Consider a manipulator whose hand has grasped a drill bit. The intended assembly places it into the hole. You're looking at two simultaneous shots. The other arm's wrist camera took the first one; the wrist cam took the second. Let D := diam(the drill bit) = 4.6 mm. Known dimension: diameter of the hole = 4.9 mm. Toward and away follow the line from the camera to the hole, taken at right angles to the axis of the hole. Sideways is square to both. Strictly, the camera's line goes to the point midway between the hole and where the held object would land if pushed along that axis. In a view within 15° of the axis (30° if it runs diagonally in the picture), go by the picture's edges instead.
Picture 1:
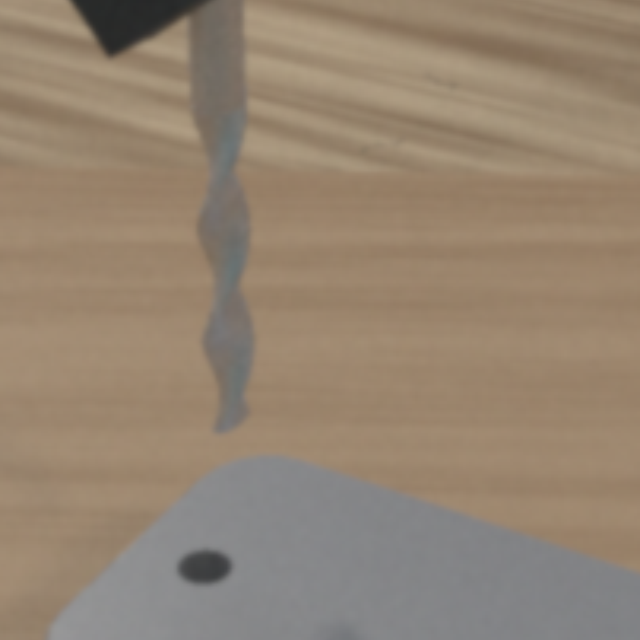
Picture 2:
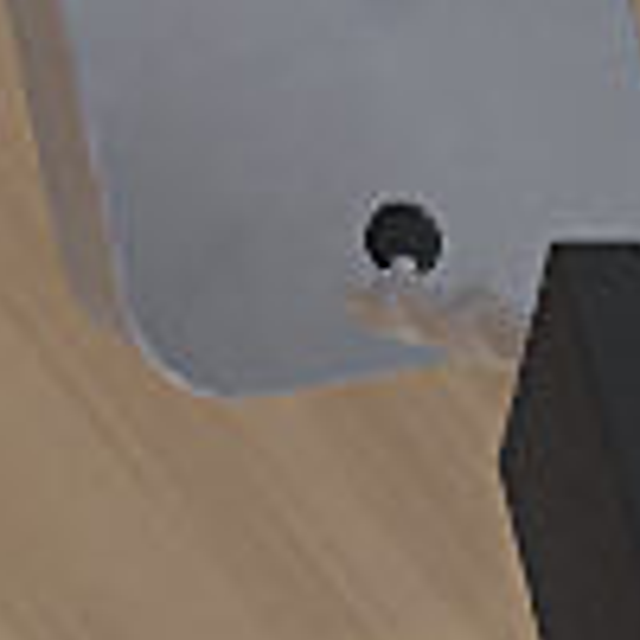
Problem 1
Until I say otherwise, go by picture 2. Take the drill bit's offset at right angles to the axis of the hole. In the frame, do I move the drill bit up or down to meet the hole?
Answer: up
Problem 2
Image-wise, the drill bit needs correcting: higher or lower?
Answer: Higher
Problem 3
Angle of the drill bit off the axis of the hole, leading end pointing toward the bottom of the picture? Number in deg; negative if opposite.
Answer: 3
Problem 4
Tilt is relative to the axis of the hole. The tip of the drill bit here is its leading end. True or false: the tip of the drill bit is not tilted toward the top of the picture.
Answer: True
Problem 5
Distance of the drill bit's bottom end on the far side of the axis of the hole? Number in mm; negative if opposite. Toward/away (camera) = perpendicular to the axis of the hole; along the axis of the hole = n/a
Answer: -4.8
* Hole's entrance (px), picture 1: (204, 567)
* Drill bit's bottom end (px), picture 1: (231, 420)
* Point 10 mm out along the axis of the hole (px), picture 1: (199, 472)
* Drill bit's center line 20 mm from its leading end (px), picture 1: (223, 228)
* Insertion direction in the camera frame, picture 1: [0.04, 0.90, 0.44]
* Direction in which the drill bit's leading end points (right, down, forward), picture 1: [0.03, 0.88, 0.48]
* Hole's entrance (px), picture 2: (403, 240)
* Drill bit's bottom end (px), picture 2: (372, 289)
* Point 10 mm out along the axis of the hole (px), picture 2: (457, 259)
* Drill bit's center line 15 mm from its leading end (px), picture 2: (466, 316)
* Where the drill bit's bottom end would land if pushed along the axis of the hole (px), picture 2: (314, 264)
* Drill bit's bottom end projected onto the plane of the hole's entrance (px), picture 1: (236, 530)
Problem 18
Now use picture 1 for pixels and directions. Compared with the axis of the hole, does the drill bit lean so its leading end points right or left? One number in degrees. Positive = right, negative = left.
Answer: 0
